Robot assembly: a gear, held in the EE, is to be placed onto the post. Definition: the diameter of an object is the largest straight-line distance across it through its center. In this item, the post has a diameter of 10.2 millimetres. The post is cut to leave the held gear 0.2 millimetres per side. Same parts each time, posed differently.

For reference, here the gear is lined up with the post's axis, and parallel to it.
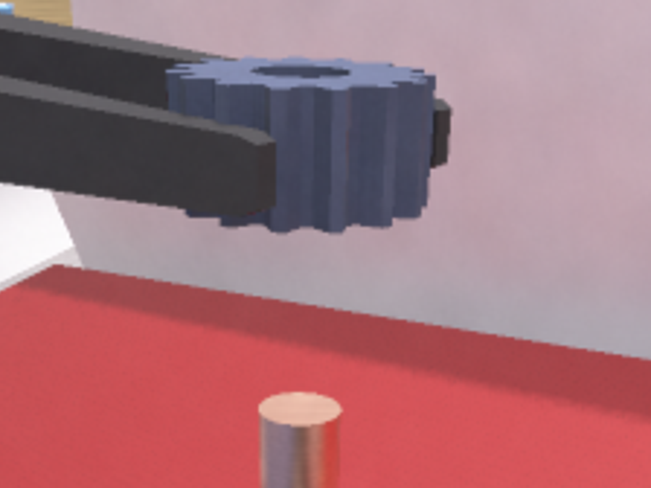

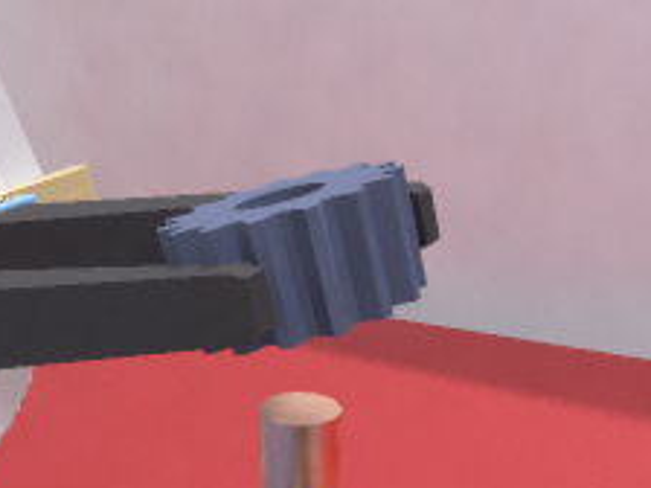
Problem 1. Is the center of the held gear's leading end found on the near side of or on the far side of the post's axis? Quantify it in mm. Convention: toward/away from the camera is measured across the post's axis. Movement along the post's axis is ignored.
1 mm to the near side

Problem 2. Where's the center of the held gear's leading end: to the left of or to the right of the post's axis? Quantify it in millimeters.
1 mm right

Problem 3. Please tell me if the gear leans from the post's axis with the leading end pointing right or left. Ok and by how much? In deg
14.8° right

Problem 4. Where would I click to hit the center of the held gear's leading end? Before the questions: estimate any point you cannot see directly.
(308,311)

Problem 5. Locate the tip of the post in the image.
(299,408)

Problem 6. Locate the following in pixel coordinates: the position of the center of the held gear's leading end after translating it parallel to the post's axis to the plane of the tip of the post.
(308,411)
